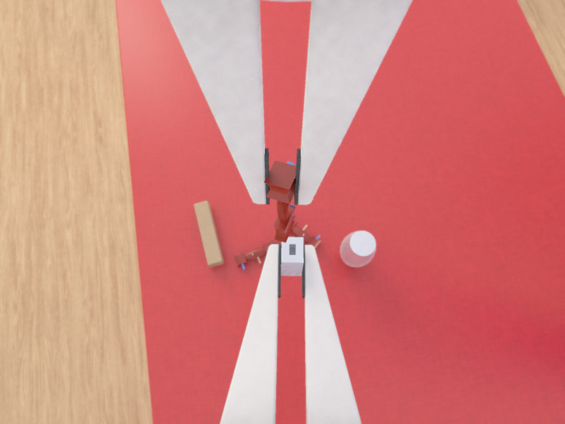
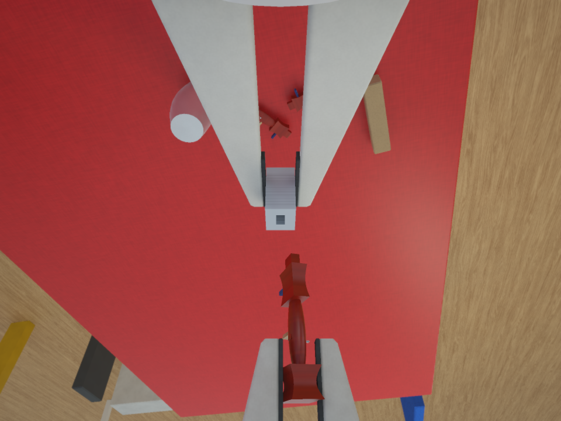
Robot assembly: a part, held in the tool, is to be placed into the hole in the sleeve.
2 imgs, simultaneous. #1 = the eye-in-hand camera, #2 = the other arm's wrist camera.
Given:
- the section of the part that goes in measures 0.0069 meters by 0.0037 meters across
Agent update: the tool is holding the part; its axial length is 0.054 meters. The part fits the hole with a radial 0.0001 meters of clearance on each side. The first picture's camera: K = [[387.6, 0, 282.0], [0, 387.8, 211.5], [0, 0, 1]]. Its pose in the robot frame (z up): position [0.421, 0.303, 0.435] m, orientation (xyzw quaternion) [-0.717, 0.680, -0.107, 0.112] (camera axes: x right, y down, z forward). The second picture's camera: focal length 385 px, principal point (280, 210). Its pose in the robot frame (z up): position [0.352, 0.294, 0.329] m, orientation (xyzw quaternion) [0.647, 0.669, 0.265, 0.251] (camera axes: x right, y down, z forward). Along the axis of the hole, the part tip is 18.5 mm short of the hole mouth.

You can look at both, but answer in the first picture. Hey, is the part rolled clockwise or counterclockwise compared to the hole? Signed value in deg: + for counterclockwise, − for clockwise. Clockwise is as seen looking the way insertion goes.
-19.7

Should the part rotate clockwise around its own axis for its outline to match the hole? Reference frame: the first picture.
No

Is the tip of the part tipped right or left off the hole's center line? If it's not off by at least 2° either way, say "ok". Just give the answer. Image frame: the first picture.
Right

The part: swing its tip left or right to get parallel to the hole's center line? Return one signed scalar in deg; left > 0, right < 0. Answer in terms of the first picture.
2.6

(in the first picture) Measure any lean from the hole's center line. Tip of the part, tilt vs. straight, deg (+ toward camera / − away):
4.7°

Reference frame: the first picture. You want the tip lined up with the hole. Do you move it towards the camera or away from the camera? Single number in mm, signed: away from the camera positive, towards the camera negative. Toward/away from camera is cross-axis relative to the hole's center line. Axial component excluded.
-0.2

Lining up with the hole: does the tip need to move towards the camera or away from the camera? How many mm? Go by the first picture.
Towards, 0.2 mm

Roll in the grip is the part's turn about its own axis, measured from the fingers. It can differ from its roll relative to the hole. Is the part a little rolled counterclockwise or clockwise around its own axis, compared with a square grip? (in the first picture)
Clockwise
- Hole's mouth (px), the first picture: (292, 249)
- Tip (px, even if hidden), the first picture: (284, 235)
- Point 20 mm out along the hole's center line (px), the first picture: (293, 235)
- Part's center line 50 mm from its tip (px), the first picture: (282, 180)
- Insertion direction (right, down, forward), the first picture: [-0.01, 0.48, 0.88]
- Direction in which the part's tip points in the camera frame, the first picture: [0.03, 0.55, 0.84]
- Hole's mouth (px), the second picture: (280, 219)
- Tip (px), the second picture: (292, 256)
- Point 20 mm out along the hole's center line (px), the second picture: (280, 259)
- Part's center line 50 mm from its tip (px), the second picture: (300, 388)
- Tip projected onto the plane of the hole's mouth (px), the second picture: (291, 220)
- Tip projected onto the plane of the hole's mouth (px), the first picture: (284, 248)

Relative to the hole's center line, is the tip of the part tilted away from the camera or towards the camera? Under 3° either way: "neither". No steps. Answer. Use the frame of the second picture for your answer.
Towards

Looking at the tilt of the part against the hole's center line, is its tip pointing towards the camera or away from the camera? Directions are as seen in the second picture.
Towards
